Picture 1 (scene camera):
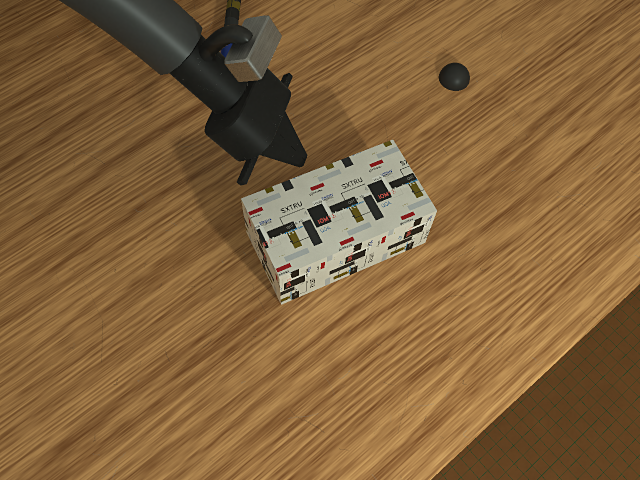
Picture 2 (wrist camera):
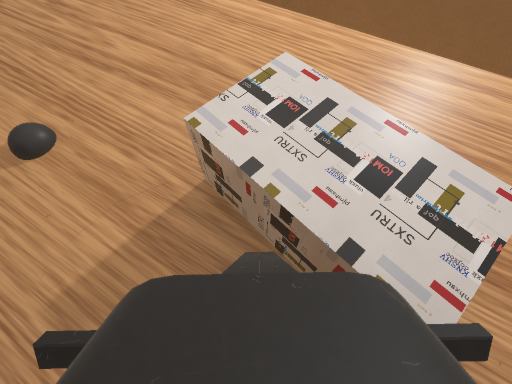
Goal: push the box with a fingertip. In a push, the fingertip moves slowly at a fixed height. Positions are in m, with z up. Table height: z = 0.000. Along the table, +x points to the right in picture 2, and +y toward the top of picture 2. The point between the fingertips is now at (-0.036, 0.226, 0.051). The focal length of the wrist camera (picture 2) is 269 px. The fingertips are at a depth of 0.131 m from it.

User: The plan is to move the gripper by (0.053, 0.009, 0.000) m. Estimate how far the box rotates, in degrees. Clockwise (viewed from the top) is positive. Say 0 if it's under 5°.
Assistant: -19
